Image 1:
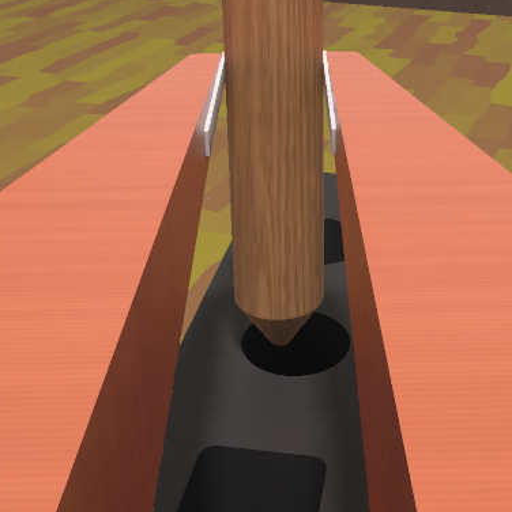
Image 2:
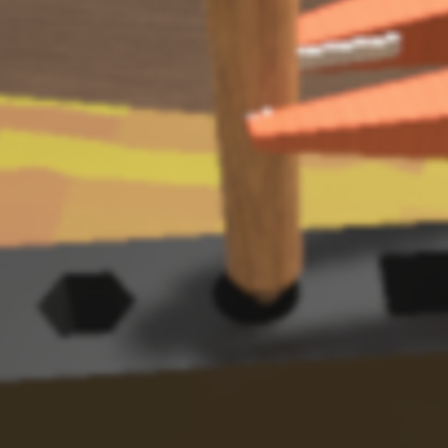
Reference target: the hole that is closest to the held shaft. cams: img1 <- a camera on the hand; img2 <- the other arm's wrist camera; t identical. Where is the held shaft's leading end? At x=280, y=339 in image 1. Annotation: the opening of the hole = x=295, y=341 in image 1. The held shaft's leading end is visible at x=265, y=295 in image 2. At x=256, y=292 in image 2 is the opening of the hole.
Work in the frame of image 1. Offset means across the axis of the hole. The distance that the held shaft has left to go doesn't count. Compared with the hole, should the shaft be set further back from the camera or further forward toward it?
Further back

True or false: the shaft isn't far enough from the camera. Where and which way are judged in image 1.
True

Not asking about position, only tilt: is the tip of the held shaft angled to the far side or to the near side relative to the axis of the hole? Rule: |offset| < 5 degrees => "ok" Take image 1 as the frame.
ok
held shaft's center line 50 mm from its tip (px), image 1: x=275, y=109
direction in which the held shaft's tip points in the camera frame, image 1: [0.01, 0.95, 0.31]
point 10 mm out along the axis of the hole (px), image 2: x=254, y=263
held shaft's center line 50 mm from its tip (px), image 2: x=257, y=127
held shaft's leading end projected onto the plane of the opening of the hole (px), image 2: x=265, y=300
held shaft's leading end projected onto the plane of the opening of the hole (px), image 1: x=280, y=346
